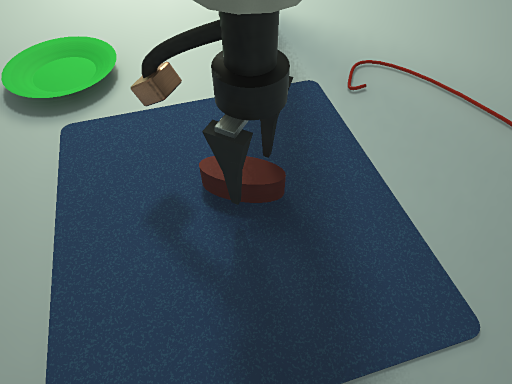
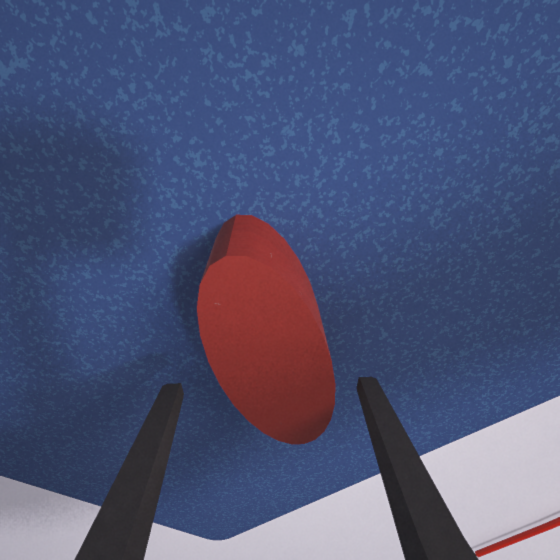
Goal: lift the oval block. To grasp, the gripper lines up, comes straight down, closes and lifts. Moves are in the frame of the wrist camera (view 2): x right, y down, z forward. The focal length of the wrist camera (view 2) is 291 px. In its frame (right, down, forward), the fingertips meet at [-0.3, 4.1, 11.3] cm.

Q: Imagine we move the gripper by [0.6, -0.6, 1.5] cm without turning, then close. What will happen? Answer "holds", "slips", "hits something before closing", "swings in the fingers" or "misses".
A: holds

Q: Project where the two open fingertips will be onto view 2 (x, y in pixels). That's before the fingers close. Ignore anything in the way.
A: [208, 361] and [362, 356]

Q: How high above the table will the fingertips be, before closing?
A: 1.0 cm
